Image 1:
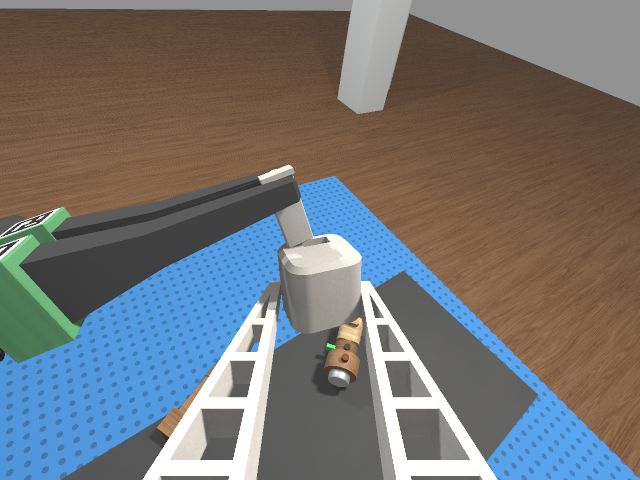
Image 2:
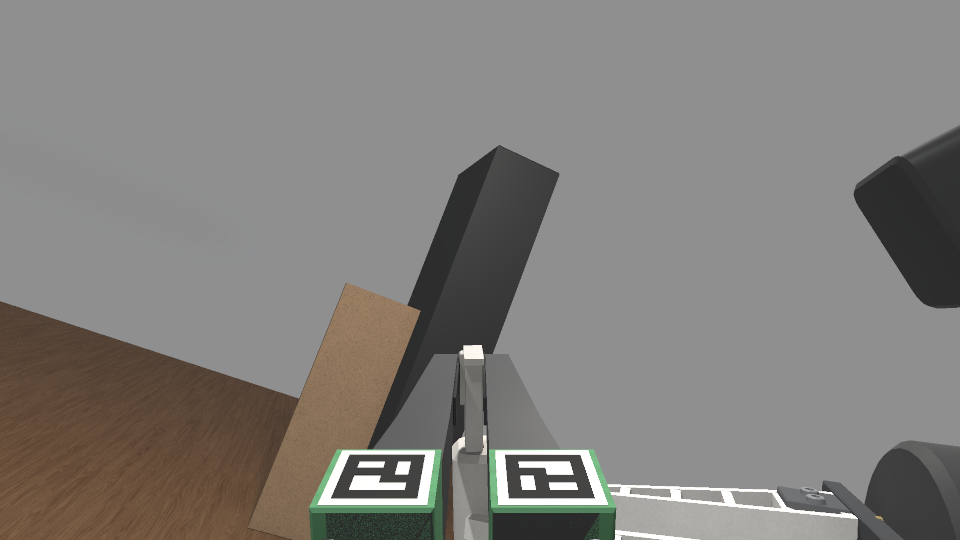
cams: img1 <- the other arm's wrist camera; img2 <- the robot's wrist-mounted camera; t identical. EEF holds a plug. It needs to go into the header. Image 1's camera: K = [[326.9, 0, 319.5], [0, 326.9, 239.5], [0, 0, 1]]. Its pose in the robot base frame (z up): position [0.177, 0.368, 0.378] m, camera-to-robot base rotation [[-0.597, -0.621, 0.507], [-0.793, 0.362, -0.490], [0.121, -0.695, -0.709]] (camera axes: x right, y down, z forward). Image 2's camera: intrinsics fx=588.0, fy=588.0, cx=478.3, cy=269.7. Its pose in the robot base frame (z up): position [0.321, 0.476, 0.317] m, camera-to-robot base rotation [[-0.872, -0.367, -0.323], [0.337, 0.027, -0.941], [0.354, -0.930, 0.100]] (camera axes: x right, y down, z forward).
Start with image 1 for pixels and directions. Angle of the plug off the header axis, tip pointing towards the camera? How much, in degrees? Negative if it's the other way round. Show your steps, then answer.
If it were straight, the plug would be seen about 65° from end-on
It's seen about 61° from end-on
Its rear end leans 65 - 61 = 4° closer to the camera, so its tip points farther from the camera
=> -4

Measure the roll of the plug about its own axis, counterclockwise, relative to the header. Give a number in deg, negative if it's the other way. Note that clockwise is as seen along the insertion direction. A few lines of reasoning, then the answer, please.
Across its tip, its midline runs from [287, 246] to [312, 235]
Matched to the header, that would run from [287, 246] to [312, 235]
So it's rolled about 0°
=> 0

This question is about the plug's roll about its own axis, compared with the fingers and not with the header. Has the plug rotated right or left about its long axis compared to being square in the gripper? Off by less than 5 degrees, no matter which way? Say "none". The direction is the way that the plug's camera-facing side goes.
none

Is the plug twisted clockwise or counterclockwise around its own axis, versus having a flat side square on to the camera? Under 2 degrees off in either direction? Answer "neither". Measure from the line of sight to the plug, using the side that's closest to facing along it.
counterclockwise

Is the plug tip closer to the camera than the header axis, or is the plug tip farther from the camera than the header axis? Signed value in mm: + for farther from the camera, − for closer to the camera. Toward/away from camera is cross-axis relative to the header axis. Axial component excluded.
-1.3

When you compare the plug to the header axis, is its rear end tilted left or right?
left

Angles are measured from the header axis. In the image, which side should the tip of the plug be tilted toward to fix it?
Left
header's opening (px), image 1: [315, 241]
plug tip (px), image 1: [299, 240]
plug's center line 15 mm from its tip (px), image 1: [287, 207]
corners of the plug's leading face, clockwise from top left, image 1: [285, 243], [310, 233], [314, 238], [289, 248]
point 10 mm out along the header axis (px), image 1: [314, 218]
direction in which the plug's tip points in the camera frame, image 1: [0.27, 0.83, 0.49]
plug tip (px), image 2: [473, 444]
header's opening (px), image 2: [474, 444]
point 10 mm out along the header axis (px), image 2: [473, 411]
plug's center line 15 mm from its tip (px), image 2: [473, 396]
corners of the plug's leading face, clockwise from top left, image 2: [464, 436], [480, 435], [482, 452], [465, 452]
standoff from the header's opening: 1.4 mm
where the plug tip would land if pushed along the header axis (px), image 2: [473, 448]
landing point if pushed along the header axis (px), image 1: [300, 244]

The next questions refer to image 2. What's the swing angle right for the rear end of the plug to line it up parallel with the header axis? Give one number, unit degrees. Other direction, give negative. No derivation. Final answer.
-1

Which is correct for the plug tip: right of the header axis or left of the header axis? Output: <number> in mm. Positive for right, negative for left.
-0.2

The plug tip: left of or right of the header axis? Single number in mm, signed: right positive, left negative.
-0.2
